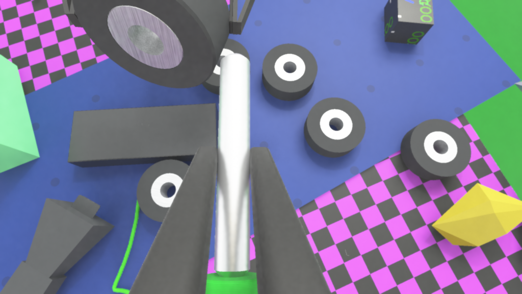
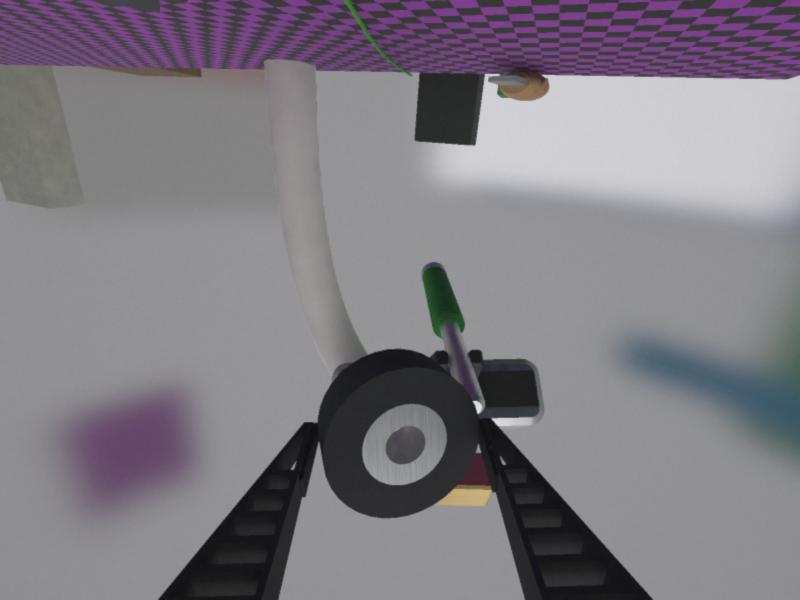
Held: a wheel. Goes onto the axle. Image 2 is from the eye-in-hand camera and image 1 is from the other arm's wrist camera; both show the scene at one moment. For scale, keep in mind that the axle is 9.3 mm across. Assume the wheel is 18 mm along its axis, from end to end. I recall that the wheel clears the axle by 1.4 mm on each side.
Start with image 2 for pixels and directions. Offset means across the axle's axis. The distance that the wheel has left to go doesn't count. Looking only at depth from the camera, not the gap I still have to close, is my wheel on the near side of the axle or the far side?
It's on the near side.

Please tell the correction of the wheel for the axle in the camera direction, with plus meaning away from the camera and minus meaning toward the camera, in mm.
+7.6 mm

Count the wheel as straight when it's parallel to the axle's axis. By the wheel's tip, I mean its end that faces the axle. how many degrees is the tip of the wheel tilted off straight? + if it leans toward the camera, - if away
-9°

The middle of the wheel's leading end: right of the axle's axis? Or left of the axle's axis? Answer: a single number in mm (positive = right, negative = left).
-28.5

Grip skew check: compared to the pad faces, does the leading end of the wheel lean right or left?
left
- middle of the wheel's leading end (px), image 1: (145, 41)
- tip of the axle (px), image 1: (235, 58)
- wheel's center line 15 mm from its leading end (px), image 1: (164, 11)
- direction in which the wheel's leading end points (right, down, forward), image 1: [-0.25, 0.85, -0.46]
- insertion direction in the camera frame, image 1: [0.01, 0.96, -0.27]
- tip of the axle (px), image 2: (473, 408)
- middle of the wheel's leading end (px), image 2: (389, 416)
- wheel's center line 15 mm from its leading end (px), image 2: (403, 440)
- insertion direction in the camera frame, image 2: [-0.02, -0.40, 0.92]
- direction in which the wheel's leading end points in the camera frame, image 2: [-0.29, -0.19, 0.94]
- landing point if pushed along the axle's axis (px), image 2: (389, 401)
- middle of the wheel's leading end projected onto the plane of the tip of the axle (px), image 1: (143, 61)

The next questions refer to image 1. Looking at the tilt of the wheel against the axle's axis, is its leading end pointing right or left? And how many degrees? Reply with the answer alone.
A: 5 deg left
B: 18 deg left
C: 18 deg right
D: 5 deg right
B
